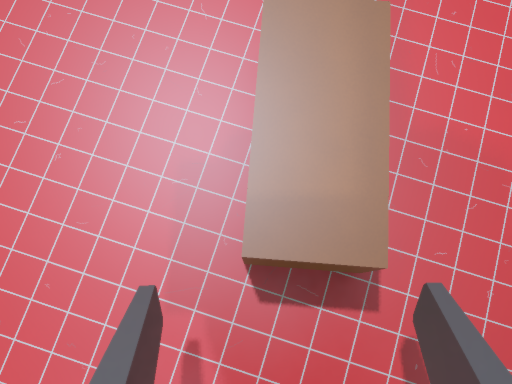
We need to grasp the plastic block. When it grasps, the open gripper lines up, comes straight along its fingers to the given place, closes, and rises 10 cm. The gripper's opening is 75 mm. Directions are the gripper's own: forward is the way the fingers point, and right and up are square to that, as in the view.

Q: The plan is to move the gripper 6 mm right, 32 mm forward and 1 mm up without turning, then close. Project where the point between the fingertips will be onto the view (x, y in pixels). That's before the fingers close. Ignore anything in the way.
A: [299, 224]

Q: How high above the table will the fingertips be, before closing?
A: 20 mm

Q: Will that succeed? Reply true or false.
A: true

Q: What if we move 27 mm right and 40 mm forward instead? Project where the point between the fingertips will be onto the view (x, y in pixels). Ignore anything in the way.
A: [355, 212]
